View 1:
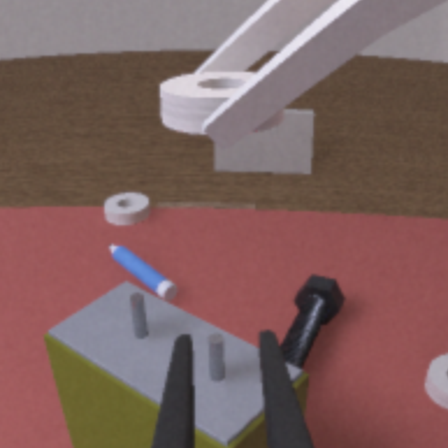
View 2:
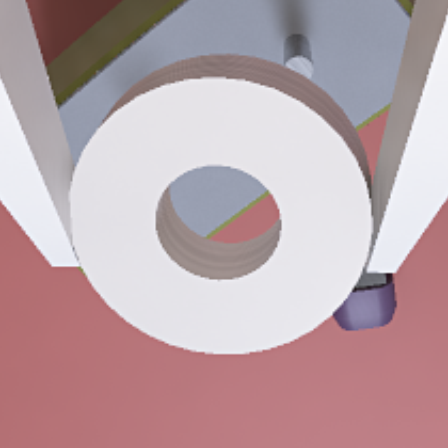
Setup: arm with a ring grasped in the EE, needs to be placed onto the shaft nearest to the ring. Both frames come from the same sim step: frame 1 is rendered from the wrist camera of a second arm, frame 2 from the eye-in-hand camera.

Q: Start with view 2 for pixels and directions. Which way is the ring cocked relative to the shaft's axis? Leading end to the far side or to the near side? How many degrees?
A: 0 degrees
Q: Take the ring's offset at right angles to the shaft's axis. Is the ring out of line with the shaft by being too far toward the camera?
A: Yes
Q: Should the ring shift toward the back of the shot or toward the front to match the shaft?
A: Toward the back
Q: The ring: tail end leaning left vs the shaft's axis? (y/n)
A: Yes
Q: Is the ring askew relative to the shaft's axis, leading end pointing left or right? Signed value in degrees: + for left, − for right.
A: -4
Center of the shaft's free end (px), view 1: (216, 338)
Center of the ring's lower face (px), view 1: (223, 117)
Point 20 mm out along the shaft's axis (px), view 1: (214, 299)
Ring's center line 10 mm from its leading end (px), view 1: (222, 90)
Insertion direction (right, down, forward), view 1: [0.01, 0.78, 0.62]
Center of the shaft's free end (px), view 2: (298, 70)
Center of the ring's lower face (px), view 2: (227, 190)
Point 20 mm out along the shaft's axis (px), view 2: (300, 95)
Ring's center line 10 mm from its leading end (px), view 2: (220, 216)
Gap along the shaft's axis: 0.0899 m
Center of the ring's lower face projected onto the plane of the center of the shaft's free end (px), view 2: (243, 41)
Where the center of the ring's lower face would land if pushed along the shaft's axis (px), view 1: (226, 317)
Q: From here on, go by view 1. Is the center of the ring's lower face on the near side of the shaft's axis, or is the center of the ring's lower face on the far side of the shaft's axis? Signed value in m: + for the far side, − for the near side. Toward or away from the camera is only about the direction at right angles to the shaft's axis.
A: 0.0137
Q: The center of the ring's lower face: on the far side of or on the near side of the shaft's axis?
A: Far side
